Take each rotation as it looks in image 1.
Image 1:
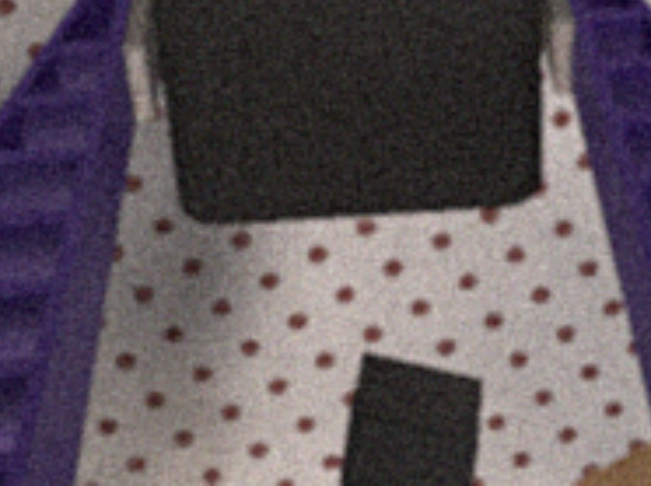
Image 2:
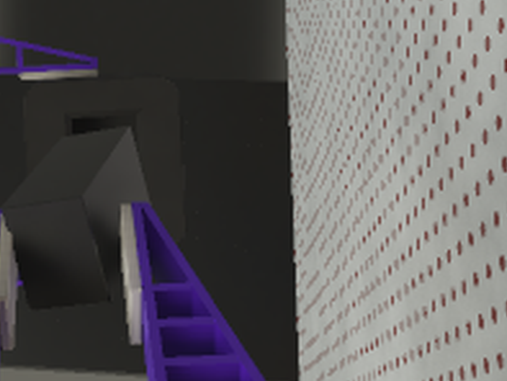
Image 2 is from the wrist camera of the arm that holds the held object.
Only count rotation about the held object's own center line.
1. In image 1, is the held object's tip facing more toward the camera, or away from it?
toward
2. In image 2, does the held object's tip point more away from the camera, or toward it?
away
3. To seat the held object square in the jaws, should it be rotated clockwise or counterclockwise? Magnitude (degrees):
12° counterclockwise
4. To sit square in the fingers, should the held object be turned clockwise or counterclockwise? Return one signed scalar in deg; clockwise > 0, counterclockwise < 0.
-12
